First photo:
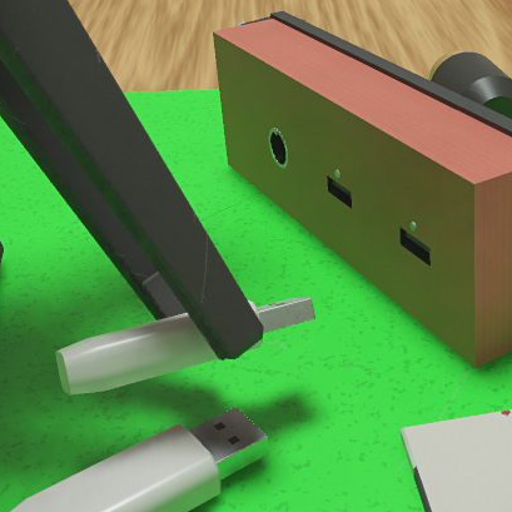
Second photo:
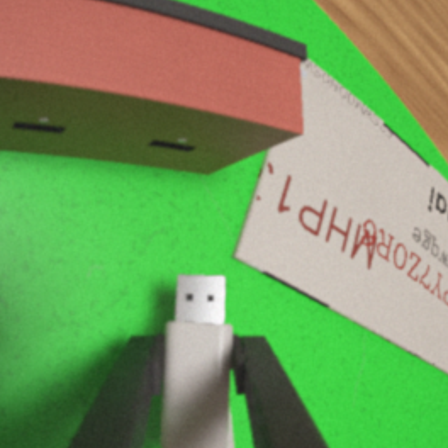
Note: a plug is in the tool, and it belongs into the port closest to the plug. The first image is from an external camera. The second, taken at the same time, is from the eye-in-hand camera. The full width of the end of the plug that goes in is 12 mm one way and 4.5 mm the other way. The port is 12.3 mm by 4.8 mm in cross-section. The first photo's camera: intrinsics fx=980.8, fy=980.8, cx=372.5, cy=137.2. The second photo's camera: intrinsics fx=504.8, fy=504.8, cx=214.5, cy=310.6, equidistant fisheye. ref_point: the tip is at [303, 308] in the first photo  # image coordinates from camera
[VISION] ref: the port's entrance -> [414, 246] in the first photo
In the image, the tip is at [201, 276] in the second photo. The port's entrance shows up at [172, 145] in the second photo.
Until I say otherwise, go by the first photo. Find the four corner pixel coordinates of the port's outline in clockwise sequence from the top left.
[399, 226], [430, 248], [430, 266], [400, 244]
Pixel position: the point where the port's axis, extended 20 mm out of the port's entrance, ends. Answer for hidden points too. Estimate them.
[339, 273]
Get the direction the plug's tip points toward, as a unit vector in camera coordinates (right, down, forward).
[0.89, -0.17, 0.43]
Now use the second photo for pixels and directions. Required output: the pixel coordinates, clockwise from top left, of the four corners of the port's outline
[146, 145], [154, 139], [197, 147], [189, 152]
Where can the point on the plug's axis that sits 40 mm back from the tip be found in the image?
[194, 434]
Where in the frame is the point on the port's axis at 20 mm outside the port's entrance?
[171, 222]
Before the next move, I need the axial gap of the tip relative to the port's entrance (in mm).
33.3 mm
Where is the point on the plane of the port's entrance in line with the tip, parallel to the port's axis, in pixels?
[201, 150]
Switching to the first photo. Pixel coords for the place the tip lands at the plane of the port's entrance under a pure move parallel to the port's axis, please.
[435, 259]
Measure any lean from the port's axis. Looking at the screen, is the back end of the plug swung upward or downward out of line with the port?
upward
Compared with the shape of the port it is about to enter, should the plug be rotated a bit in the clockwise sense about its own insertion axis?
Yes
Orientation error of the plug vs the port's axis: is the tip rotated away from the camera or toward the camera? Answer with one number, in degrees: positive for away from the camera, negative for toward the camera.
-2
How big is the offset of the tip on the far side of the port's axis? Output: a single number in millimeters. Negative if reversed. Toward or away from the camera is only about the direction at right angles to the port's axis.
-7.1
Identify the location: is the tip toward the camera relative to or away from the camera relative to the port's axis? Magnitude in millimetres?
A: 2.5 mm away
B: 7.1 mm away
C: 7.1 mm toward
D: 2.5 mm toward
C
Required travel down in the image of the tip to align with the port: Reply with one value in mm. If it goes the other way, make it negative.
-4.3
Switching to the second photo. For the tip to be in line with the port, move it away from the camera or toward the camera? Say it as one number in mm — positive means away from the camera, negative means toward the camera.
-3.3
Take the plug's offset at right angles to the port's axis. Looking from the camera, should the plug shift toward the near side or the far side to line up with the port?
Near side
